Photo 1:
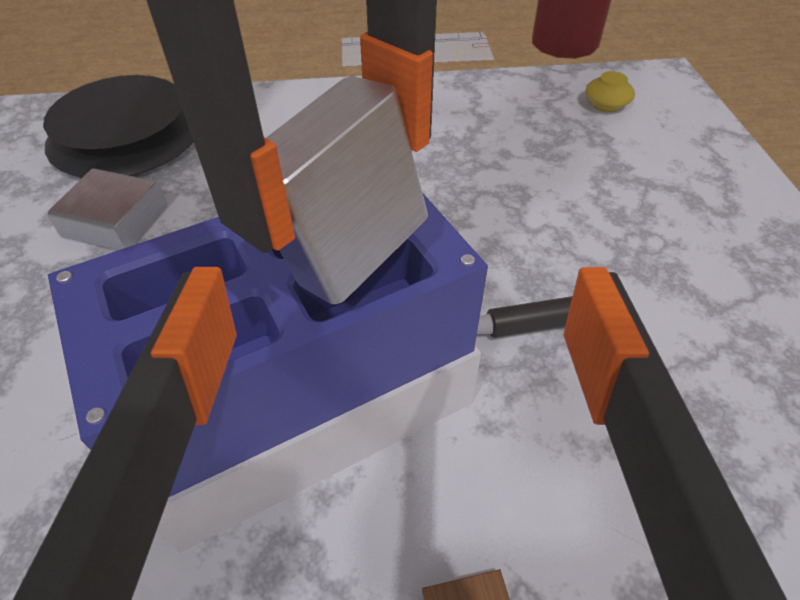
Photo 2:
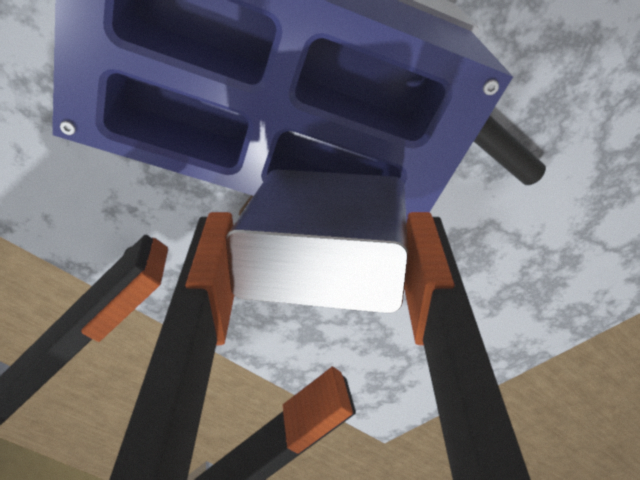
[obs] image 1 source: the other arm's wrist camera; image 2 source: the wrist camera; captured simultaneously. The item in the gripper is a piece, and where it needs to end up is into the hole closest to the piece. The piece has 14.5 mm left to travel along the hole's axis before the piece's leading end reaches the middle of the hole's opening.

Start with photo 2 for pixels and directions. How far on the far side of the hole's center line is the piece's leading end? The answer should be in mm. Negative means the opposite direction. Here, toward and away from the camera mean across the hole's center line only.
2

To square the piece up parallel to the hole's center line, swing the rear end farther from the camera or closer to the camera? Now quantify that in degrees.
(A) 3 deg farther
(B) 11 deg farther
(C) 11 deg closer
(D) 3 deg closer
B

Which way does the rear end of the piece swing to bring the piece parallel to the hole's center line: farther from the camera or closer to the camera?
Farther

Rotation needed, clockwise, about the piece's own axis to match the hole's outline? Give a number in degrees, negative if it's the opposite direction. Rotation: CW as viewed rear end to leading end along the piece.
20

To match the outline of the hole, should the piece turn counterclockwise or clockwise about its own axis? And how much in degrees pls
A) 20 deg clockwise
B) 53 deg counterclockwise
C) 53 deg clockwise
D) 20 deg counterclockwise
A

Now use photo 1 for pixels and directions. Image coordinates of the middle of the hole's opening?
[363, 273]

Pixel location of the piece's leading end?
[364, 248]

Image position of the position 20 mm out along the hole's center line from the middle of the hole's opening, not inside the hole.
[360, 233]

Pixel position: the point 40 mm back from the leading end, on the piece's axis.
[326, 151]

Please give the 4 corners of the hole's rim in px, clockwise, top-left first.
[288, 277], [407, 232], [437, 269], [313, 321]

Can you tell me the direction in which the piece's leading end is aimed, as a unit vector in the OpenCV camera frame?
[0.23, 0.63, 0.74]

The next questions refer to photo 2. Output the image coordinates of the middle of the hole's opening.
[334, 177]

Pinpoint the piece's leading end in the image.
[334, 201]

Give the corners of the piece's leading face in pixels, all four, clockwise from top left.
[268, 170], [404, 178], [398, 233], [270, 223]

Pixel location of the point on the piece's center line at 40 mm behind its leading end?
[318, 256]

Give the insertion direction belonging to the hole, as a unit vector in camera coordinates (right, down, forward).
[0.00, -0.62, 0.79]

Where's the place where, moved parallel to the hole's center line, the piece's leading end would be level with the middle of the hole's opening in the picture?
[333, 180]

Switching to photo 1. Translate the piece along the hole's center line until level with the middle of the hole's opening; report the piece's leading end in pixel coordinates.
[366, 276]

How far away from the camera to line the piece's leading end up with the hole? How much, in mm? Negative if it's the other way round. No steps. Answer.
1
